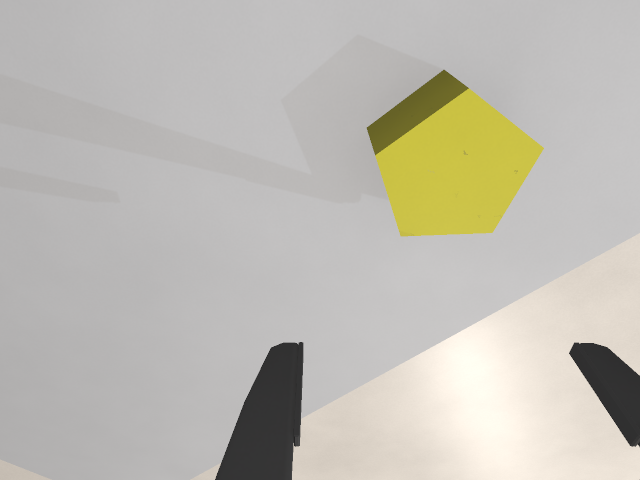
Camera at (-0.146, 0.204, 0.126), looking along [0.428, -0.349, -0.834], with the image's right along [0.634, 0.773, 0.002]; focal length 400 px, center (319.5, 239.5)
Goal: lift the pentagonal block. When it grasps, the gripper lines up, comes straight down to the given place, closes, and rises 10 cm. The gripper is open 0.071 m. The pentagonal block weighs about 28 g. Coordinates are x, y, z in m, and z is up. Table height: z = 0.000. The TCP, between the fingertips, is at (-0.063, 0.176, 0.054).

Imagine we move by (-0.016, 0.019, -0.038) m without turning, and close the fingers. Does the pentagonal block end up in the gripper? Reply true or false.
true

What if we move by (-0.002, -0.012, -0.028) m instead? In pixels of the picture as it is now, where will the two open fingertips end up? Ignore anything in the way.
(274, 294) and (487, 294)
